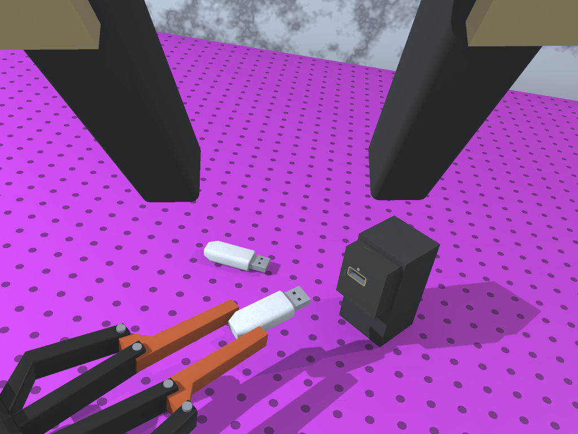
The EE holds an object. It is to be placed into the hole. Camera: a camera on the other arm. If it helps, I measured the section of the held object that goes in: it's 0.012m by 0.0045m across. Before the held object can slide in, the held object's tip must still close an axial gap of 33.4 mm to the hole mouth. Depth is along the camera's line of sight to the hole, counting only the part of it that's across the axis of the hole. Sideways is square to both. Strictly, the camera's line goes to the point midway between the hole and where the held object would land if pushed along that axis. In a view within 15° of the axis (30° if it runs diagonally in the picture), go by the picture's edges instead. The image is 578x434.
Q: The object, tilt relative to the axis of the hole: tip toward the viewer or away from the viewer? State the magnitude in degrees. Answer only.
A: toward, 14°
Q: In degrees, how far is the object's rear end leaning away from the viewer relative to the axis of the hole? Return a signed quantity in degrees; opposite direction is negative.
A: 14
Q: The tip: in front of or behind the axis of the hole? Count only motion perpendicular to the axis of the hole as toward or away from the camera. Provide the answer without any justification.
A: behind
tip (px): [305, 294]
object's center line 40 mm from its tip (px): [243, 324]
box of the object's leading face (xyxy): [299, 285, 311, 304]
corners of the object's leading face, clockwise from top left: [299, 285], [311, 298], [310, 304], [299, 290]
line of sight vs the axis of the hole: 49°
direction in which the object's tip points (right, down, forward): [0.84, -0.36, 0.40]
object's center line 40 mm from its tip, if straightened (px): [251, 324]
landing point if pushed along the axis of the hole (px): [343, 272]
